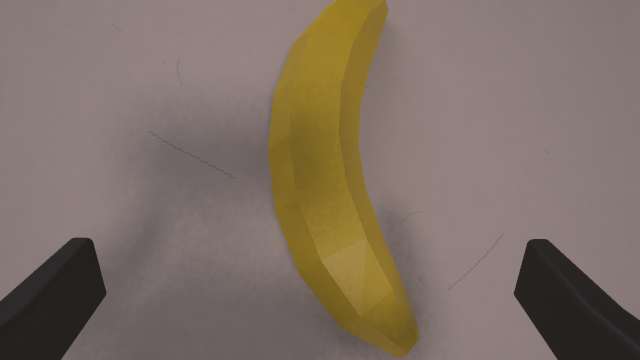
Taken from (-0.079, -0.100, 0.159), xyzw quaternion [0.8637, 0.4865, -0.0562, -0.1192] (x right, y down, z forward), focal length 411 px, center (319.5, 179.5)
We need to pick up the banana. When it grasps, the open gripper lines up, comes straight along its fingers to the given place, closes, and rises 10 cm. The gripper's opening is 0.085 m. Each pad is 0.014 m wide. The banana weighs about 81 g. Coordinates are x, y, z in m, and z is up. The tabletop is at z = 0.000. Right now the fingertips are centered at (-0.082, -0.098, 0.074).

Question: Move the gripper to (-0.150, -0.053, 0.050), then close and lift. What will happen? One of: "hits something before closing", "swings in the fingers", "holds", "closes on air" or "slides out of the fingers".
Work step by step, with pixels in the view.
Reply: Open fingertips: (186, 3) and (458, 6)
Their height above the table: 0.050 m
Way in: clear.
Between the pads: nothing. They close 0.023 m short of it.
Answer: closes on air

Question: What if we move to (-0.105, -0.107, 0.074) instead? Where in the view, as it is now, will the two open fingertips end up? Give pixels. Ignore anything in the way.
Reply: (15, 195) and (420, 197)
